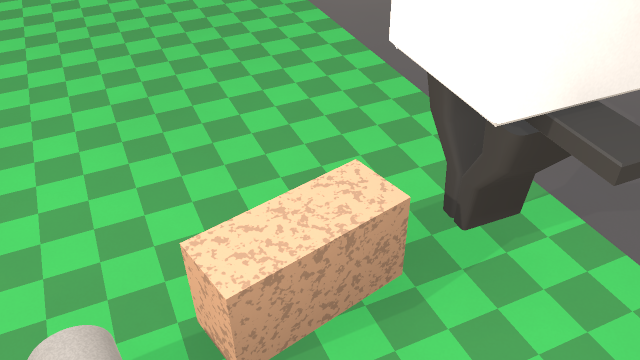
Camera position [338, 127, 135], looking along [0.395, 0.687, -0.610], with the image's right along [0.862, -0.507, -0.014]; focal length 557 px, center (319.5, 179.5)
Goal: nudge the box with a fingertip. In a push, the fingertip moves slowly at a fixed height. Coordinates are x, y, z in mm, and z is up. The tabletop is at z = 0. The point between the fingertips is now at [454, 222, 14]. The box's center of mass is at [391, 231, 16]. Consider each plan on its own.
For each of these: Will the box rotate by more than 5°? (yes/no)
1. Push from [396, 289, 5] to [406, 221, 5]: yes
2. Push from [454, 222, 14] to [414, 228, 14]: no
